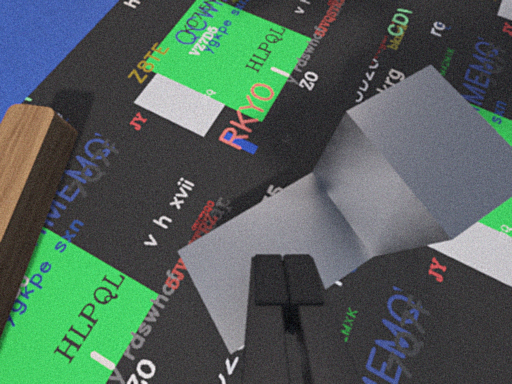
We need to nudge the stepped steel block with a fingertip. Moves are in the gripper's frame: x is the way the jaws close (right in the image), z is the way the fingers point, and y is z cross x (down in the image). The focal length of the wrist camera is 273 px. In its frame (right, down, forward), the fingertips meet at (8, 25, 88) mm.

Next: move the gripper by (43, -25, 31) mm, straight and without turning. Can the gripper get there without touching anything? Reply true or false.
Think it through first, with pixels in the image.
Path of the gripper's tip: (281, 269) to (388, 162)
Height above the table: 53 mm to 49 mm
After 36 mm, a finger hits the stepped steel block at (379, 189).
Answer: false

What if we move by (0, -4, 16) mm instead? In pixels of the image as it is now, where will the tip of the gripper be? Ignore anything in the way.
(277, 229)

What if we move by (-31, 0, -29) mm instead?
(159, 357)

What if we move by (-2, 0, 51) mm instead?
(266, 196)

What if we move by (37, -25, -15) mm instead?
(451, 232)
